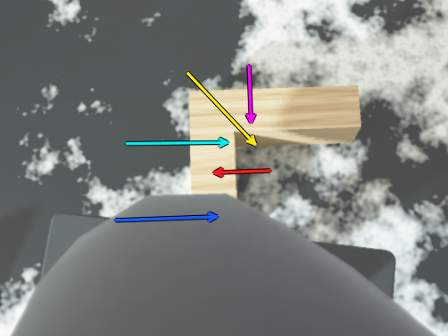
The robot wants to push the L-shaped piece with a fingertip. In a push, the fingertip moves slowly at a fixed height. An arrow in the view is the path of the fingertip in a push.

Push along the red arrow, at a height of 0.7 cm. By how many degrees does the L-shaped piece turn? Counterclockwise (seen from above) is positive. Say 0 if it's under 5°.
-12
